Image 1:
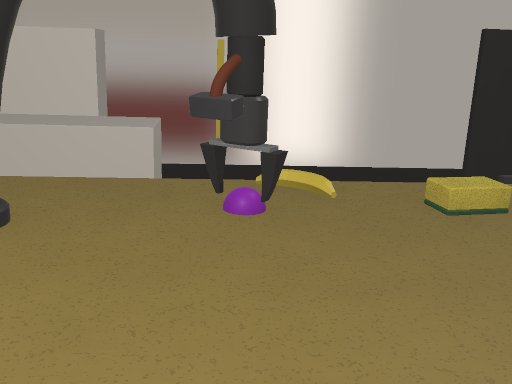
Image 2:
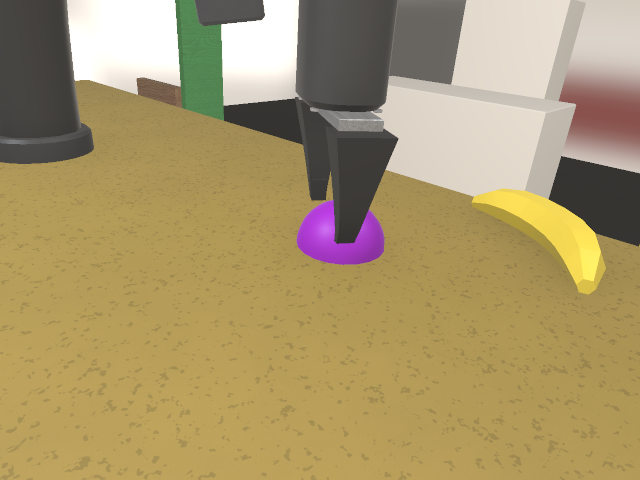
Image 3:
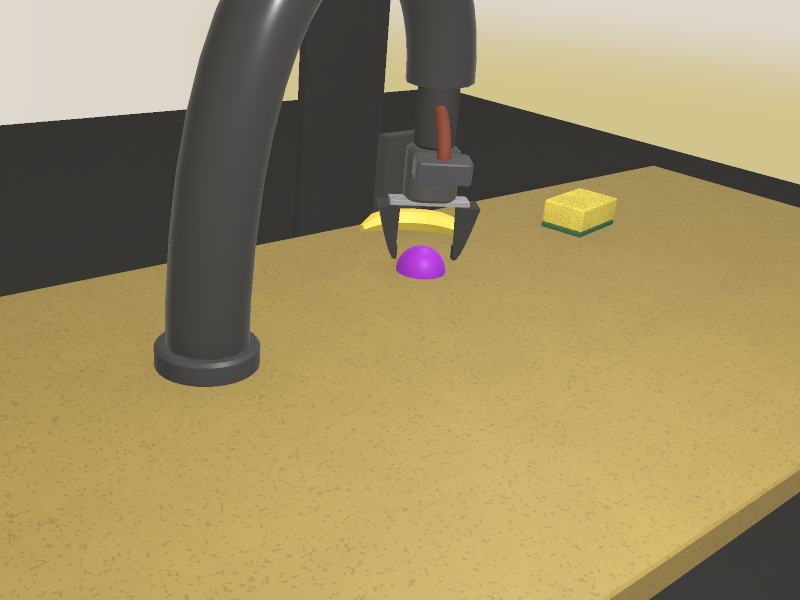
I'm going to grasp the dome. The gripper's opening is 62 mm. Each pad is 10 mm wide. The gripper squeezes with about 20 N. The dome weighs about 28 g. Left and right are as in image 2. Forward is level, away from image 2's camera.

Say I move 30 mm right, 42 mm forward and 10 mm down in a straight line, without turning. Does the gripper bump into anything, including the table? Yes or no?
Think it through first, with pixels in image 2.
Path of the gripper's tip: [329, 218] to [370, 210]
Height above the table: 18 mm to 8 mm
After 13 mm, a finger hits the dome at [356, 236].
Answer: Yes
